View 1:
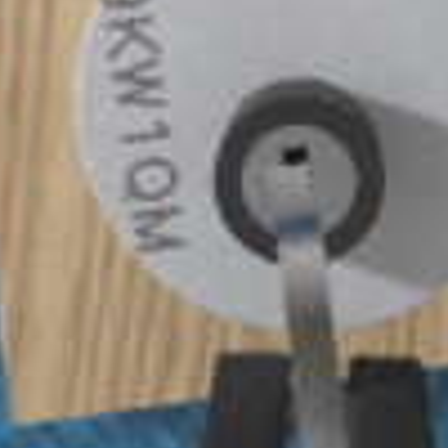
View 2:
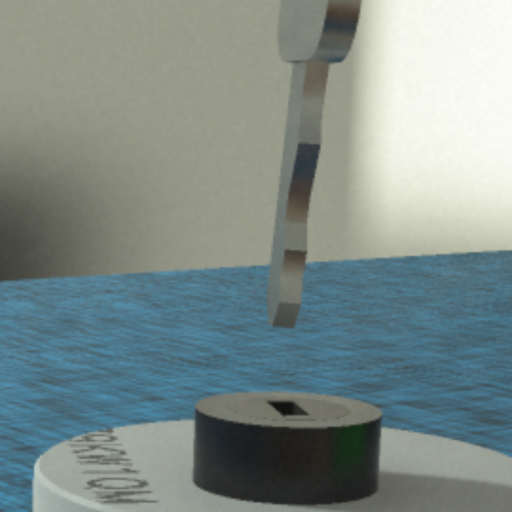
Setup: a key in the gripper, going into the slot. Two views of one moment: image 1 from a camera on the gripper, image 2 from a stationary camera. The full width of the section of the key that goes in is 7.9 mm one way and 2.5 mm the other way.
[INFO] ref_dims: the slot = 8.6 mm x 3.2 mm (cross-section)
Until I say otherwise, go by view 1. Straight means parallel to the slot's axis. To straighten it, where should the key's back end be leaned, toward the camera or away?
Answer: It should be leaned away from the camera.
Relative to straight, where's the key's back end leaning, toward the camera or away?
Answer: It's leaning toward the camera.
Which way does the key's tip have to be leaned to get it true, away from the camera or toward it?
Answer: Toward
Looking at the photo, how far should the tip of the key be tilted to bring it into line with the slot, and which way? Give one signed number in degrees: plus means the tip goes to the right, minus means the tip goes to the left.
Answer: 4°
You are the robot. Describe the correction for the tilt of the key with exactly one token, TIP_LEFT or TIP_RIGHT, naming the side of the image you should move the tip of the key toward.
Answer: TIP_RIGHT
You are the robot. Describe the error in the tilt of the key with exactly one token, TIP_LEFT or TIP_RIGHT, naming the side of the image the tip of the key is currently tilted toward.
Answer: TIP_LEFT
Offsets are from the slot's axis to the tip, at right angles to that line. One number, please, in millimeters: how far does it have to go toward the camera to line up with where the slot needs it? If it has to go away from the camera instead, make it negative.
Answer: -1.1 mm
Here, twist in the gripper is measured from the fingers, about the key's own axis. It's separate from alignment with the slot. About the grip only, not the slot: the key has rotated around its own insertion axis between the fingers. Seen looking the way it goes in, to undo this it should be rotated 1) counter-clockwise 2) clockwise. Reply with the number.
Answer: 2
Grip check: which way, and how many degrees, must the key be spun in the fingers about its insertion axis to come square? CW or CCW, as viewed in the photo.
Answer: CW 8°
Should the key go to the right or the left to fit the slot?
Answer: It should go to the right.
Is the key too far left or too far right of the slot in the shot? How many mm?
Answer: Left, 1.2 mm
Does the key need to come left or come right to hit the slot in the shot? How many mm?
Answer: Right, 1.2 mm
